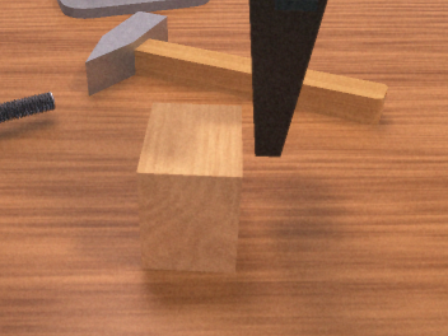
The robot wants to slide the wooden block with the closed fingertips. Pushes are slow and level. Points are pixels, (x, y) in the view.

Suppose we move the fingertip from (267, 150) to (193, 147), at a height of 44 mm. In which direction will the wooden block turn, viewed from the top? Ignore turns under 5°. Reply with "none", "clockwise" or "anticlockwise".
anticlockwise
